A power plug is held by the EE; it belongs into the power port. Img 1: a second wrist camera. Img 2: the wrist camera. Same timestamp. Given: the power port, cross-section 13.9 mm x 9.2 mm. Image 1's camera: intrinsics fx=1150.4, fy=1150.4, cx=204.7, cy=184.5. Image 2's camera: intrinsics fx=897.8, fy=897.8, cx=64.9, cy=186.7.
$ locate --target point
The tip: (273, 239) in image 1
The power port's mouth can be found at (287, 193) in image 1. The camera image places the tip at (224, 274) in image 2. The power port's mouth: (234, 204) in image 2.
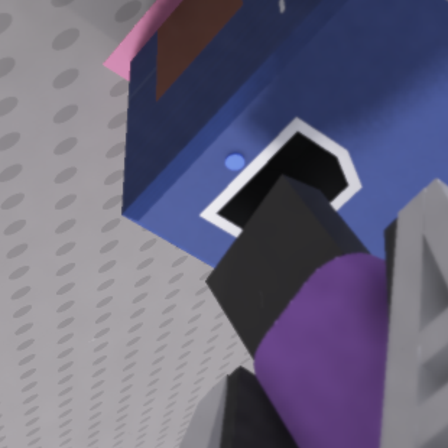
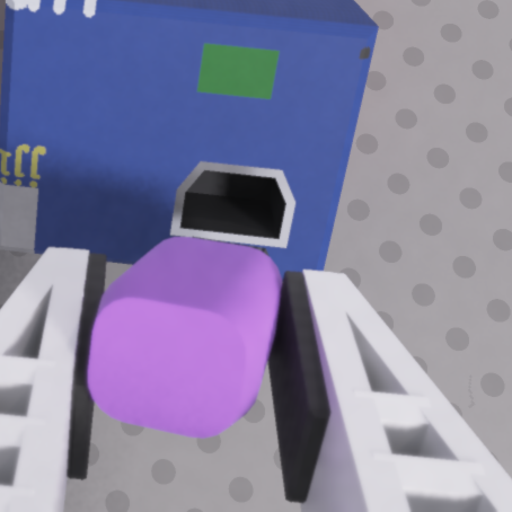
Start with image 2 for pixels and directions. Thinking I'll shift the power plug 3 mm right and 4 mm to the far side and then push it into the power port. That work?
No. That move goes the wrong way. Swing the power plug's tail end 8.2° right and 19.3° to the far side, pivoting on its tip. Move the power plug 3 mm right and 4 mm to the near side. Then guide it straight in.
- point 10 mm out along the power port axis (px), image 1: (295, 254)
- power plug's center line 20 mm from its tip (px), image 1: (372, 377)
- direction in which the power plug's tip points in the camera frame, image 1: [-0.38, -0.55, 0.74]
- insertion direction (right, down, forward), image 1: [-0.02, -0.61, 0.79]
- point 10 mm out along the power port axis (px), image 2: (240, 237)
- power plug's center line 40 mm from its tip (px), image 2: (165, 366)
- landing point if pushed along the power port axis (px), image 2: (218, 231)
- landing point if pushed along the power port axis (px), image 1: (265, 164)
